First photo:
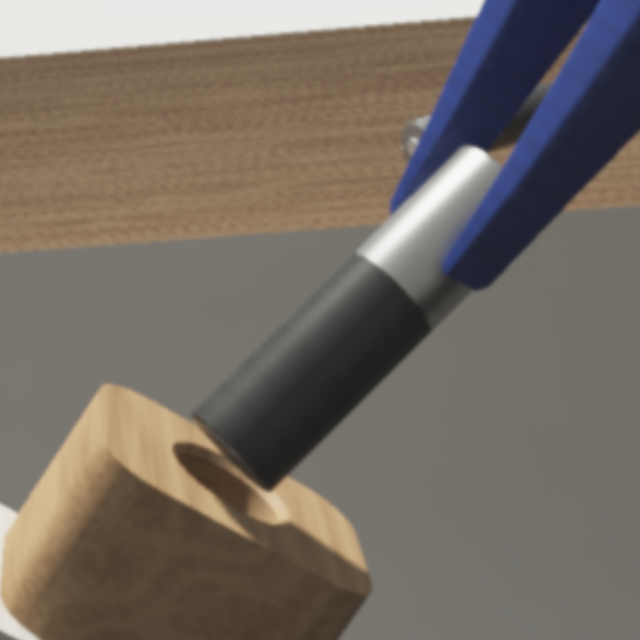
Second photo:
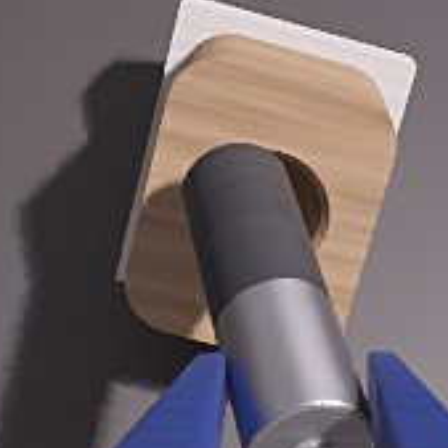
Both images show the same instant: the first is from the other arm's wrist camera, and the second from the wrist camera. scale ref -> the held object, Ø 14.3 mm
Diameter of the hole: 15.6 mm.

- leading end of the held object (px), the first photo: (229, 454)
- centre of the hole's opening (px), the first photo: (231, 482)
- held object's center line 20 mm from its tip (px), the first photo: (340, 344)
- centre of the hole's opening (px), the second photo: (264, 213)
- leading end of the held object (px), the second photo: (234, 187)
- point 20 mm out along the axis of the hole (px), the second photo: (261, 255)
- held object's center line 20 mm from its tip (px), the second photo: (261, 278)
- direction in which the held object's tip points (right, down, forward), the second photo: [-0.21, -0.63, 0.75]
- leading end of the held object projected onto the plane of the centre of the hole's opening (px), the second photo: (236, 179)
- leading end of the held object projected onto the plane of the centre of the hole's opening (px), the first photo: (209, 483)

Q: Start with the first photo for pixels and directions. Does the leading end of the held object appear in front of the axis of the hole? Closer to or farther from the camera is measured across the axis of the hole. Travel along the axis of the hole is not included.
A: yes

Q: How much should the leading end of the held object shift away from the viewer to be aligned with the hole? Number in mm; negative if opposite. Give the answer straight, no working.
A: 6

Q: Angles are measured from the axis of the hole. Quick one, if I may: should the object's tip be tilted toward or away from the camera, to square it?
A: Away

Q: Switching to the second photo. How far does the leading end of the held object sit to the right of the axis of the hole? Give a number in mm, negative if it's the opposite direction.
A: -4

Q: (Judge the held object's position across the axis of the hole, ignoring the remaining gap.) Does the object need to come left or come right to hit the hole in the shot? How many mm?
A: Right, 4 mm
